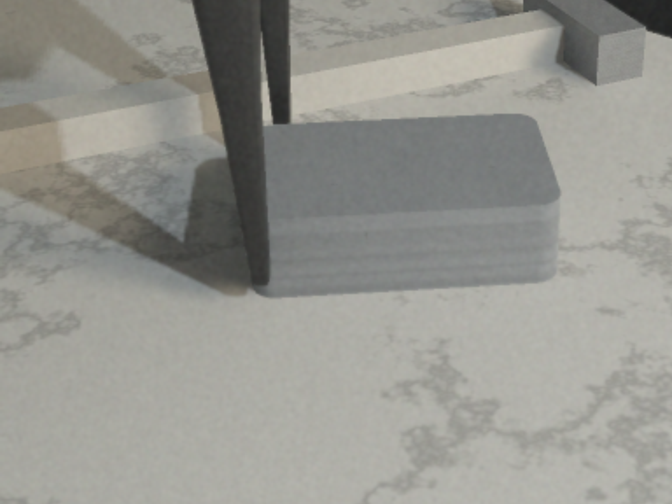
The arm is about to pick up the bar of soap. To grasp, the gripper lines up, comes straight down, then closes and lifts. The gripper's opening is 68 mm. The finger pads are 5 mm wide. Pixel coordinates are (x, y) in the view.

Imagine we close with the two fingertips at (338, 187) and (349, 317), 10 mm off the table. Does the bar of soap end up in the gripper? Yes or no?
No
